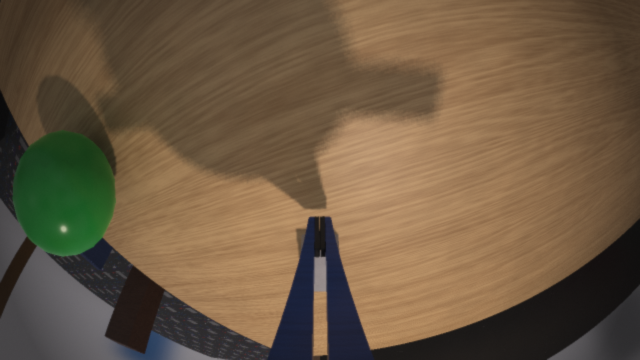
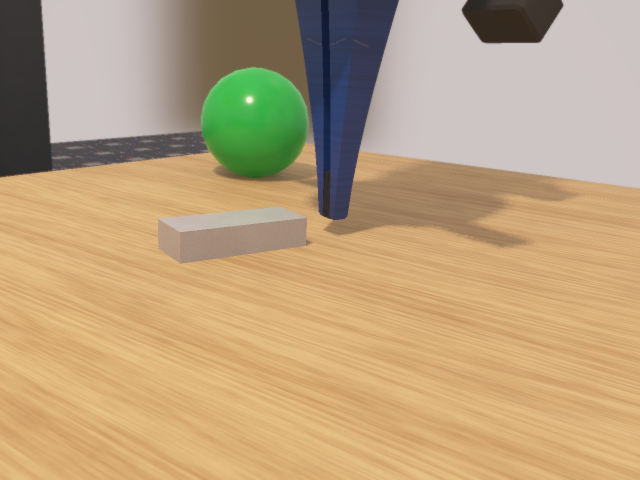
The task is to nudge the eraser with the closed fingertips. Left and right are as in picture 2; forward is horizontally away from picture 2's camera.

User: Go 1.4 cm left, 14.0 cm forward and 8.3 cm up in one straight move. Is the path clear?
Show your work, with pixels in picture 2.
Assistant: Path of the gripper's tip: (332, 217) to (311, 27)
Height above the table: 0.7 cm to 9.0 cm
Nothing is in the way.
Answer: Yes.
